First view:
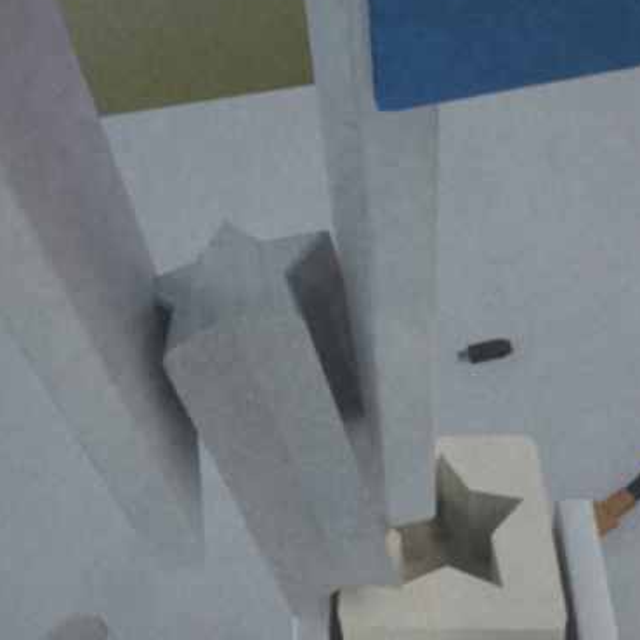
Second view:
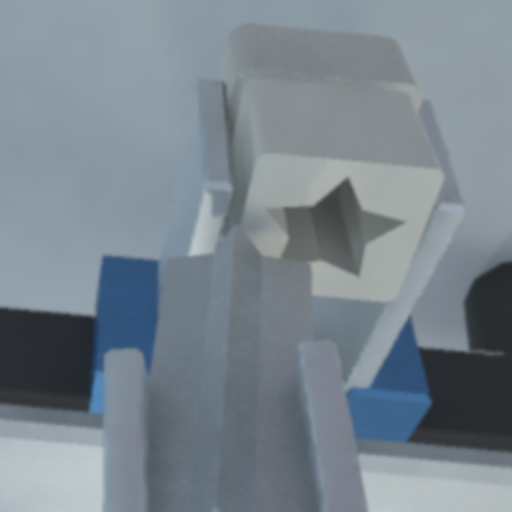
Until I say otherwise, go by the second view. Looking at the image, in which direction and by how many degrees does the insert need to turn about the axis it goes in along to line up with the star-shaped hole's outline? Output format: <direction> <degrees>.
clockwise 12
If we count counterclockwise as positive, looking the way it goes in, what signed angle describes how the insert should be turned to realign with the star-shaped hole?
-12°
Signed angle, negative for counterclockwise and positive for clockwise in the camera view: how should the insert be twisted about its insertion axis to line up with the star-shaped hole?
12°
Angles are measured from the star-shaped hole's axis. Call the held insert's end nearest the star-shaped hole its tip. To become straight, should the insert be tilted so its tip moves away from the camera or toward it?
It should be tilted so its tip moves toward the camera.
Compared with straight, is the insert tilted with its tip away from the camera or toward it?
It's tilted with its tip away from the camera.
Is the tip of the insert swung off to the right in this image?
Yes.
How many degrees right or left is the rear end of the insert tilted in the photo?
7° left.
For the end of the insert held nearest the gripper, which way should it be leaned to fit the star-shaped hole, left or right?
right
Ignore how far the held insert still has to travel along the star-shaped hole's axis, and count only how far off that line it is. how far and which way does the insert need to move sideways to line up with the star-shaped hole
13.6 mm right
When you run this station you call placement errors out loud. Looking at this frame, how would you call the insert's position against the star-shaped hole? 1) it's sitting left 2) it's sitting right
1
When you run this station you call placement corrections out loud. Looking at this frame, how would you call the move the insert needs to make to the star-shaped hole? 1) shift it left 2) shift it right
2
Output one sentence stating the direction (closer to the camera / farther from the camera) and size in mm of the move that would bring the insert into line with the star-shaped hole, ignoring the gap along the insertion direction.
Move it 1.2 mm closer to the camera.
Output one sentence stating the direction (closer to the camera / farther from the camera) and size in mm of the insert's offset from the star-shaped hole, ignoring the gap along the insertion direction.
The insert is 1.2 mm farther from the camera.
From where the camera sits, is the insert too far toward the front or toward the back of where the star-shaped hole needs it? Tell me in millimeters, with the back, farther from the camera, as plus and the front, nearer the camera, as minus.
+1.2 mm
